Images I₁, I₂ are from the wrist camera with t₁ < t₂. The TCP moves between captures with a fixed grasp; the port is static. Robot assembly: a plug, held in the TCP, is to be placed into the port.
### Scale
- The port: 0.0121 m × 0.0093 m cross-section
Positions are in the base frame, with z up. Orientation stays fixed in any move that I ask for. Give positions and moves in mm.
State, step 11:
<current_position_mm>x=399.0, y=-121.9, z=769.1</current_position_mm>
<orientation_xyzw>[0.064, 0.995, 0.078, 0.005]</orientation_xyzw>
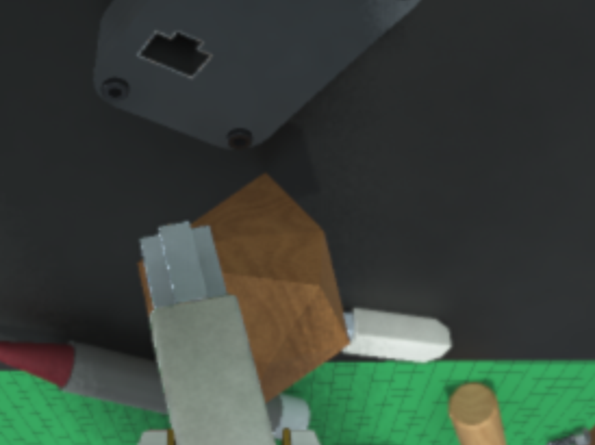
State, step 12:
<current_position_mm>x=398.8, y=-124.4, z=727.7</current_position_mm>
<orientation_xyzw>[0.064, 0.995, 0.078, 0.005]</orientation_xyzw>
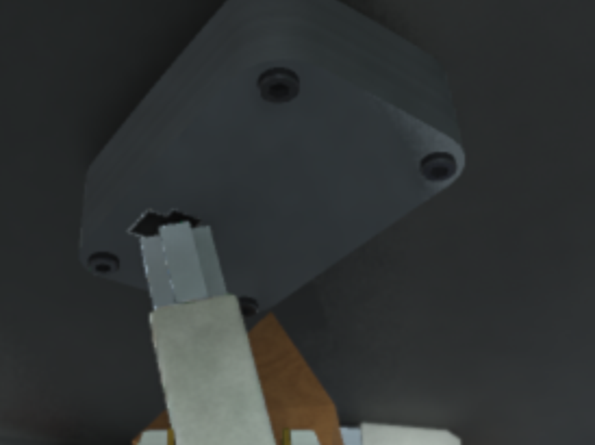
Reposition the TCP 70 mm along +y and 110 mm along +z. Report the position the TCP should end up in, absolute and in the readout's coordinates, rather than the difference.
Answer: x=398.8, y=-54.4, z=837.7
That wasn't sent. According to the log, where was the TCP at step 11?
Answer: x=399.0, y=-121.9, z=769.1
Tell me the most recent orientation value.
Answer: [0.064, 0.995, 0.078, 0.005]
